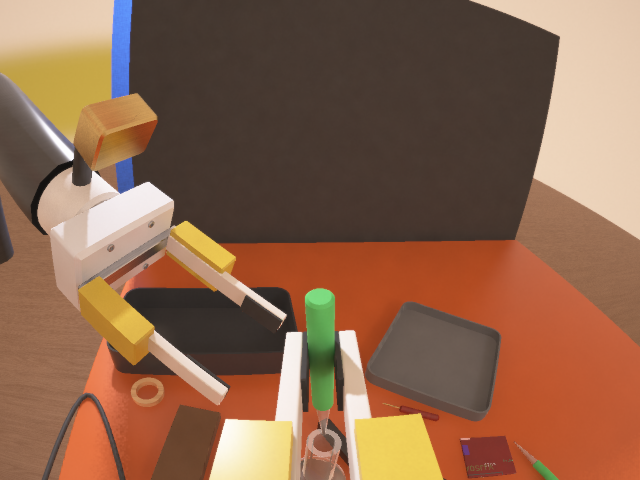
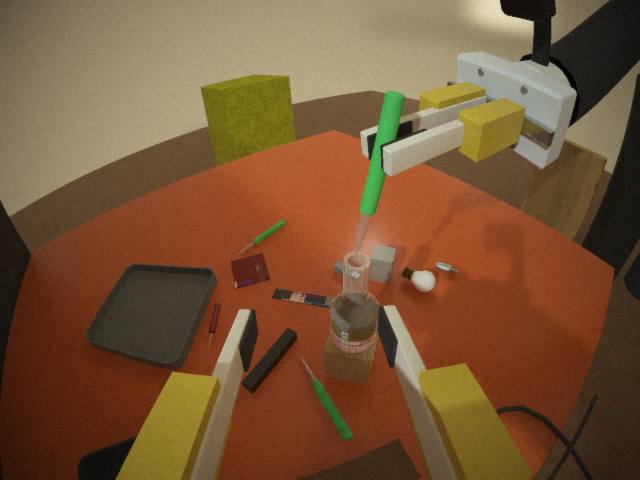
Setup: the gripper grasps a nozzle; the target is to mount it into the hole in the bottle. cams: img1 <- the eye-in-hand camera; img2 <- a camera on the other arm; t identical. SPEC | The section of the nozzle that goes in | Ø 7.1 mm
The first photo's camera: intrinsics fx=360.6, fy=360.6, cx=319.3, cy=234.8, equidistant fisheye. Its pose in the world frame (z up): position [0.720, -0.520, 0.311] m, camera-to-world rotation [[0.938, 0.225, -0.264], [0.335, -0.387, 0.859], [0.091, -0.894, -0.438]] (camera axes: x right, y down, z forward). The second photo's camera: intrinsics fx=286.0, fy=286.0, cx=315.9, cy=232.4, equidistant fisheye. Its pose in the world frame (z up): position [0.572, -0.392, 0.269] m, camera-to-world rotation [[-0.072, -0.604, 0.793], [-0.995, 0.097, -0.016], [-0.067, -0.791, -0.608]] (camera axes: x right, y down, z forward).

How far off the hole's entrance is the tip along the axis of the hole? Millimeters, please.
5.0 mm

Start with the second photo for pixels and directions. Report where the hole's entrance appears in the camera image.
[357, 260]

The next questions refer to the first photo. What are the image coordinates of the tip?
[323, 434]

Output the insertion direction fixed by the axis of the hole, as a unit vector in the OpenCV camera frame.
[-0.09, 0.89, 0.44]

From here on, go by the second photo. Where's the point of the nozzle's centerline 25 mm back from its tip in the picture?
[363, 225]

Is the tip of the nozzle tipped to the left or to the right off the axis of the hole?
left

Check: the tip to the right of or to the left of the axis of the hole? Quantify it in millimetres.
1.4 mm left

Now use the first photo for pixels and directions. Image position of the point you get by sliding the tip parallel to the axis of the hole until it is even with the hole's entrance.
[322, 439]

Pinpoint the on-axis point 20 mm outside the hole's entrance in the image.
[328, 421]

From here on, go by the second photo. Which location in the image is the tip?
[355, 256]

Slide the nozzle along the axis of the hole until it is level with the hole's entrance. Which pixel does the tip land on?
[354, 262]

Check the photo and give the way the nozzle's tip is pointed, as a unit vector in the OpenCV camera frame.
[-0.11, 0.76, 0.64]

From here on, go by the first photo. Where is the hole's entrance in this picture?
[324, 442]

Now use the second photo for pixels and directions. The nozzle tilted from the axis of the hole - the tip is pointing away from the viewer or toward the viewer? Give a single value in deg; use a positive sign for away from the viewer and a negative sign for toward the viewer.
1

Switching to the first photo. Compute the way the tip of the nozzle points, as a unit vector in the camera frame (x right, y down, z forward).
[0.02, 0.83, 0.56]

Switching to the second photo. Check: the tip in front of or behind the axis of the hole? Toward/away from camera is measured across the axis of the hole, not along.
in front

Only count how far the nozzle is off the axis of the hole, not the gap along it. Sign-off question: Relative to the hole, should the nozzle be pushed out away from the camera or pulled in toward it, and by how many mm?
Out away from the camera, 1.5 mm

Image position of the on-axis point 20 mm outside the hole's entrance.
[357, 236]

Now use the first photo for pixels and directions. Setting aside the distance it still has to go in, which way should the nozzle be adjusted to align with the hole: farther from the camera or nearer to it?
Nearer

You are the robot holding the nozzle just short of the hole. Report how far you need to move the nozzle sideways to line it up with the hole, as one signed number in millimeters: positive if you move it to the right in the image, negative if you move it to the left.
+0.9 mm

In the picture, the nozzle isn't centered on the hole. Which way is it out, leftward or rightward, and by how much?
Leftward, 0.9 mm
